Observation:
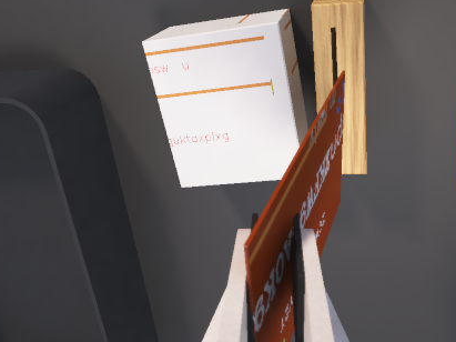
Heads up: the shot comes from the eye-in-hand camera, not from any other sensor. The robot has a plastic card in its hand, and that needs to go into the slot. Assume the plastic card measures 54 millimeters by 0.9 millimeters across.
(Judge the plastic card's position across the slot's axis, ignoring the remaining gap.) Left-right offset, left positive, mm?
-4 mm
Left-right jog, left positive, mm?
4 mm
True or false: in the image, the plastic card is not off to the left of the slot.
True
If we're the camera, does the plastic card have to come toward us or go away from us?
toward us
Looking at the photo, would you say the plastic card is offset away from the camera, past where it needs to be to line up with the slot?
Yes
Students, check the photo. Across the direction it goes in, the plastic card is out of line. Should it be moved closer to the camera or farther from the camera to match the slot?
Closer
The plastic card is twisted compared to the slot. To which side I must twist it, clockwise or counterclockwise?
Counterclockwise
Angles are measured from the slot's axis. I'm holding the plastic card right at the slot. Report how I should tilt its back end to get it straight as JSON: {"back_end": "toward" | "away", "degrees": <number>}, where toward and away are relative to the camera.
{"back_end": "toward", "degrees": 7}
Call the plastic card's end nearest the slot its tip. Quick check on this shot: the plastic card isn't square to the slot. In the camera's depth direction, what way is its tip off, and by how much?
Toward the camera, 7°
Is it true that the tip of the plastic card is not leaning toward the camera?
No
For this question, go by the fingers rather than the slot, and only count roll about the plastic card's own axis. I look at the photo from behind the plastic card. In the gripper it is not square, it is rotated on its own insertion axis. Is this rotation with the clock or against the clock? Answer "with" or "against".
against
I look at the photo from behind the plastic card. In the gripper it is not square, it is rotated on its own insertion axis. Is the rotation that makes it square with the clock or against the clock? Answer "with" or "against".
with
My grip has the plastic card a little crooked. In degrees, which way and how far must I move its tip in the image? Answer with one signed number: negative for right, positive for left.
10°
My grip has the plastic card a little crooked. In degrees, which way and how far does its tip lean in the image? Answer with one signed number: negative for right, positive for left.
-10°
